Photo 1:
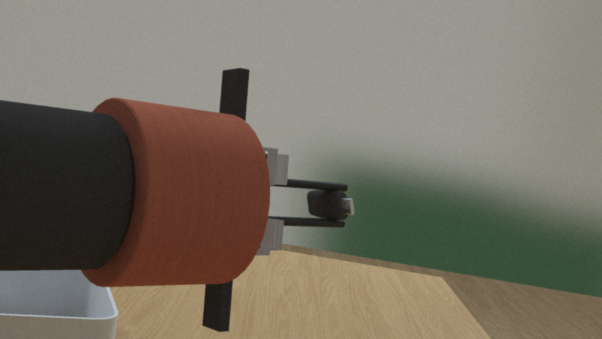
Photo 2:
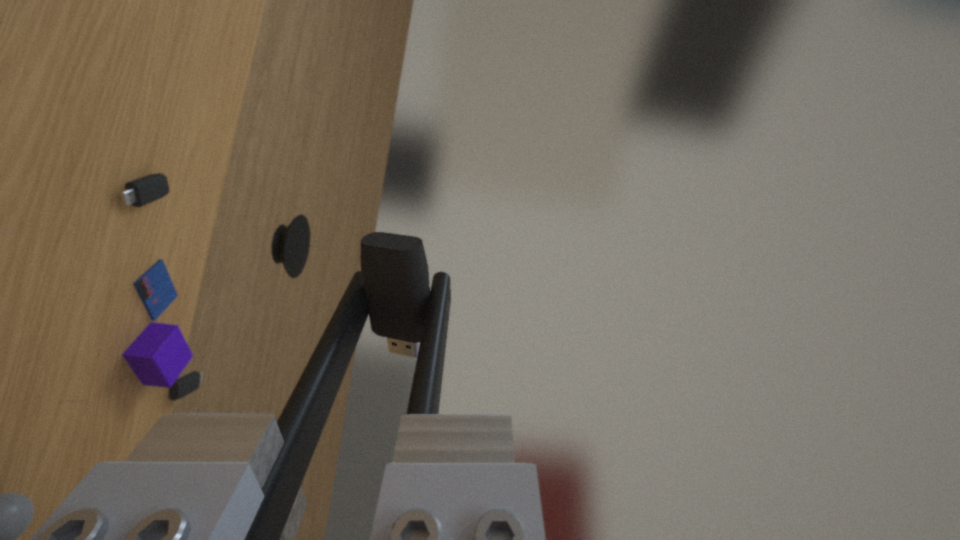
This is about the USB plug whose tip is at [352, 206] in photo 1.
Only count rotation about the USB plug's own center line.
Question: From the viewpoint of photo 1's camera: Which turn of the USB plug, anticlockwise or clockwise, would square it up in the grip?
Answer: Clockwise
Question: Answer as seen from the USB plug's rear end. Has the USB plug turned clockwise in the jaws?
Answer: Yes
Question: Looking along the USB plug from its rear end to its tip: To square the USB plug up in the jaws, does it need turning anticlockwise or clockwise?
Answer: Anticlockwise
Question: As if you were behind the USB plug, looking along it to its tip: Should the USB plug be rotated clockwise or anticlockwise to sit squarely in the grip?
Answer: Anticlockwise
